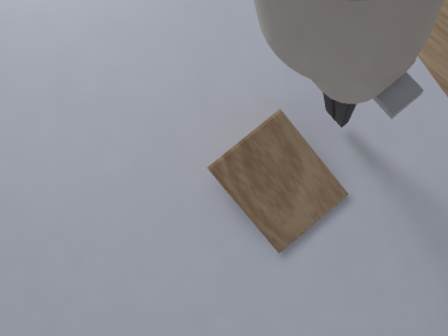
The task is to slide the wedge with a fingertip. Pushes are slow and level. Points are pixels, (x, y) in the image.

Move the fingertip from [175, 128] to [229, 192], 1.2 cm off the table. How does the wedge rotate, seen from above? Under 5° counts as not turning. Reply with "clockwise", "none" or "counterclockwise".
counterclockwise
